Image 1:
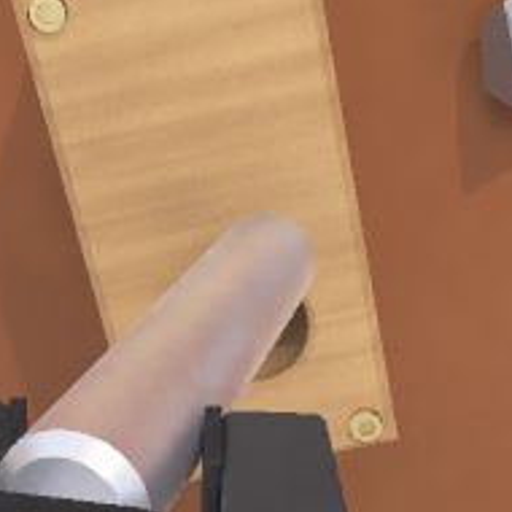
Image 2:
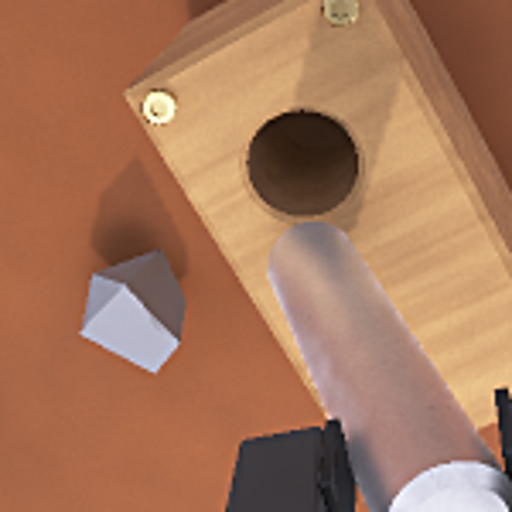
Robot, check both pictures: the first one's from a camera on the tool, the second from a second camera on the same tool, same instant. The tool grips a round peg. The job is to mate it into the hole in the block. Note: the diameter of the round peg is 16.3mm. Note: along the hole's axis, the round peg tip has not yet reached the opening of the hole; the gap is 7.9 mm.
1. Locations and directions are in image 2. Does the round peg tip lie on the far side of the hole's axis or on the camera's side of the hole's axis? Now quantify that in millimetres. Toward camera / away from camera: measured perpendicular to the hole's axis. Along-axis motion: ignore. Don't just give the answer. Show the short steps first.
Image 2: leading end at (310, 261), hole at (301, 166)
Image 1: leading end at (269, 259), hole at (251, 331)
Let g be the gap along the axis, d the offset away from image 2's camera, and s the offset to the right in image 2
s ≈ 5.5 mm
In image 2 it looks 16.2 mm out along the axis: 0.3 g + 0.95 d - 0.04 s = 16.2
In image 1 it looks -11.6 mm out along the axis: 0.35 g - 0.76 d - 0.54 s = -11.6
Solving: g = 7.6 mm, d = 14.9 mm
Final answer: 14.9 mm to the far side
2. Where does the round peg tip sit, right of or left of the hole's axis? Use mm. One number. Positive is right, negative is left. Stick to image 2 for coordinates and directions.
5.5
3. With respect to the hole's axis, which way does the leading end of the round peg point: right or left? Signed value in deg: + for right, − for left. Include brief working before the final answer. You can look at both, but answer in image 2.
Leading end at (310, 261)
50 mm back along its center line: (370, 371)
If it were straight, that would be at (284, 389)
The difference has a component of 79.7 px right
At about 6.95 px/mm, that's 79.7 / 6.95 = 11.5 mm
Its tail end leans asin(11.5 / 50) = 13° that way, so its leading end points left
Final answer: -13
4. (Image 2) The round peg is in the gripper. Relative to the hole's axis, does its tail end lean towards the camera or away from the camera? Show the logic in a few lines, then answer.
Leading end at (310, 261)
50 mm back along its center line: (370, 371)
If it were straight, that would be at (284, 389)
The difference has a component of 31.2 px towards the camera
At about 6.18 px/mm, that's 31.2 / 6.18 = 5.0 mm
Its tail end leans asin(5.0 / 50) = 6° that way, so its leading end points away from the camera
Final answer: towards
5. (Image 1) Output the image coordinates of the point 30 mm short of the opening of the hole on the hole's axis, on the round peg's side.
(257, 398)
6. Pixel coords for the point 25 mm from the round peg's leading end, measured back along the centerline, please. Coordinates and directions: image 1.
(234, 302)
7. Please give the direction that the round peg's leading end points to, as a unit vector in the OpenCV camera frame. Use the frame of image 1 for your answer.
[0.27, -0.41, 0.87]
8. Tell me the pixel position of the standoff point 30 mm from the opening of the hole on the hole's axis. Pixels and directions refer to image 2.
(286, 220)
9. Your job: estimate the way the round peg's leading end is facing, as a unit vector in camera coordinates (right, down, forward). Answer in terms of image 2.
[-0.20, -0.45, 0.87]
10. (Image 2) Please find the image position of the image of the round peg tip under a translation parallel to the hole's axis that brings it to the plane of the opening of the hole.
(313, 246)
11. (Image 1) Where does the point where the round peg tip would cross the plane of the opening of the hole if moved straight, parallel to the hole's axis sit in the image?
(267, 245)
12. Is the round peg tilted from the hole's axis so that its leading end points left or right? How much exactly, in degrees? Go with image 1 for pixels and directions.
14° right
